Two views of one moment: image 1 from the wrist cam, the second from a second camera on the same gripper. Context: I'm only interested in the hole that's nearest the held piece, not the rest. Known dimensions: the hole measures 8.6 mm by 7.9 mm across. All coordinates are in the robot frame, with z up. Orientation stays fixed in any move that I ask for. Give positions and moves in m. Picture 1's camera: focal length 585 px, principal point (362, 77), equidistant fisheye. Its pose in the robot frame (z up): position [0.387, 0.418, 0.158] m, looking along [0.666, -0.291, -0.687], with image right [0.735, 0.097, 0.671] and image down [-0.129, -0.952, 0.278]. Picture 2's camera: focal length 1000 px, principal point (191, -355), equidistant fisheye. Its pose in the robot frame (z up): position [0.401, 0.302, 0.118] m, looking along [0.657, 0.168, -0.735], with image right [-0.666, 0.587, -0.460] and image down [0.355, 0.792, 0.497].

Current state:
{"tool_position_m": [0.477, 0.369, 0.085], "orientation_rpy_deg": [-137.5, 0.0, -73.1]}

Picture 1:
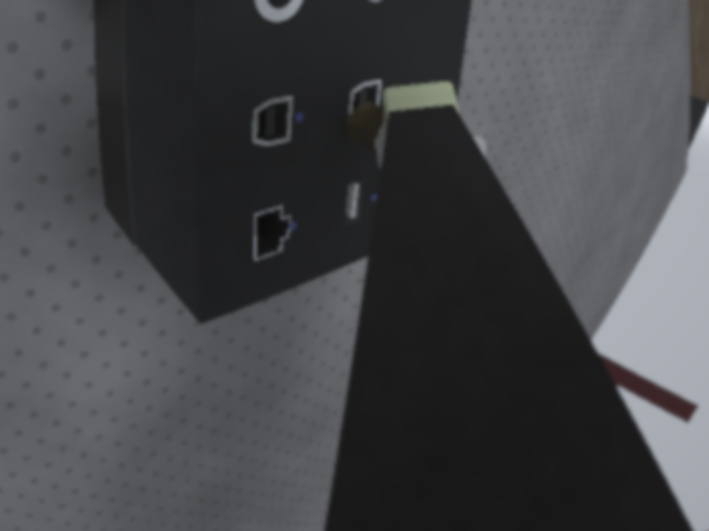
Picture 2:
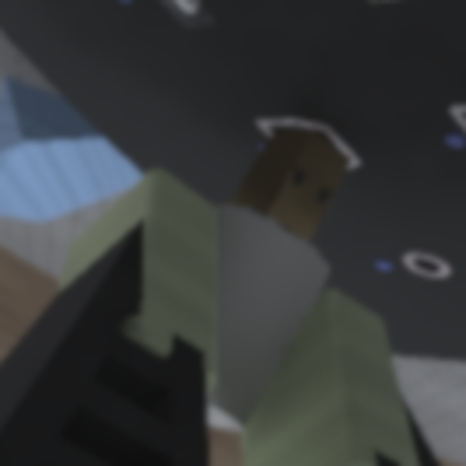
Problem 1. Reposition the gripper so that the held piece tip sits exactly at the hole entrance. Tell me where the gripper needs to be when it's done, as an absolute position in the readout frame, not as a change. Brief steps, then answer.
Now at [0.477, 0.369, 0.085]
Move by [0.004, 0.003, -0.003]
x: 0.477 + 0.004 = 0.481
y: 0.369 + 0.003 = 0.372
z: 0.085 - 0.003 = 0.082
Answer: [0.481, 0.372, 0.082]
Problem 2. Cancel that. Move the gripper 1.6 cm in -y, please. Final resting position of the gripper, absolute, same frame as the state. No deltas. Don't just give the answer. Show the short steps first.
Now at [0.477, 0.369, 0.085]
Move by [0.000, -0.016, 0.000]
x: 0.477 + 0.000 = 0.477
y: 0.369 - 0.016 = 0.353
z: 0.085 + 0.000 = 0.085
Answer: [0.477, 0.353, 0.085]
